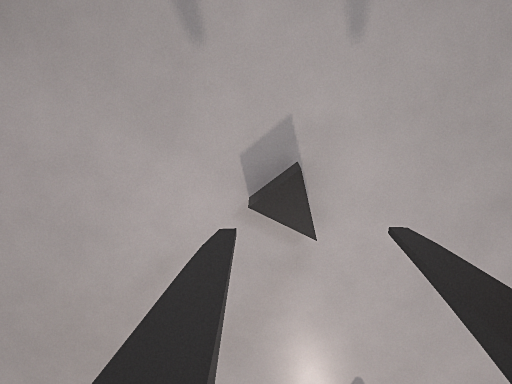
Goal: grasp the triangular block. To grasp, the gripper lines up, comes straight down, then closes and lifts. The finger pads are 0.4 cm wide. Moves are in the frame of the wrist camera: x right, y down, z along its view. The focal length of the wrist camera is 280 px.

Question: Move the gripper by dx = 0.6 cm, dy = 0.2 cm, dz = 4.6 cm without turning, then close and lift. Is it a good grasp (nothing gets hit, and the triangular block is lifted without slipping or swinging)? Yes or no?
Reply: Yes

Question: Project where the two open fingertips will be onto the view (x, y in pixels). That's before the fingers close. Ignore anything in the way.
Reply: (250, 223) and (364, 222)
